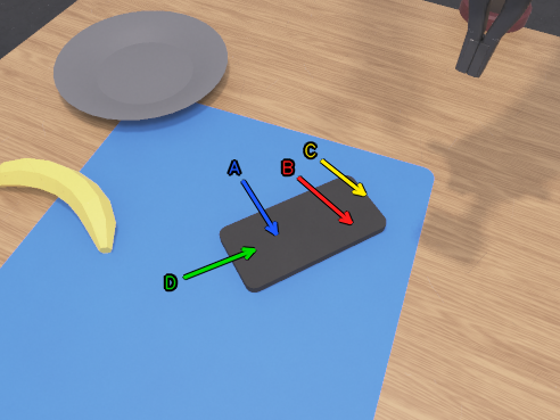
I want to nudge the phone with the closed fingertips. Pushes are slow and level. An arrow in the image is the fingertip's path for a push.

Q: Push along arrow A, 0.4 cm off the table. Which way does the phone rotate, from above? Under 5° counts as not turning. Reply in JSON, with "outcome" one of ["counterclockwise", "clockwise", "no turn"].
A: {"outcome": "counterclockwise"}
